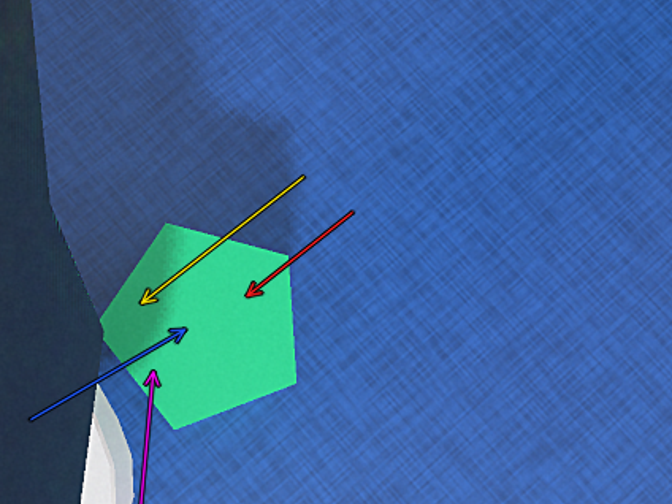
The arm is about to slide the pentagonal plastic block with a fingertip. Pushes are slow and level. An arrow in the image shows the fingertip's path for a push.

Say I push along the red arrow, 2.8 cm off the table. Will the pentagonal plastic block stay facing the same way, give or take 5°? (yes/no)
yes
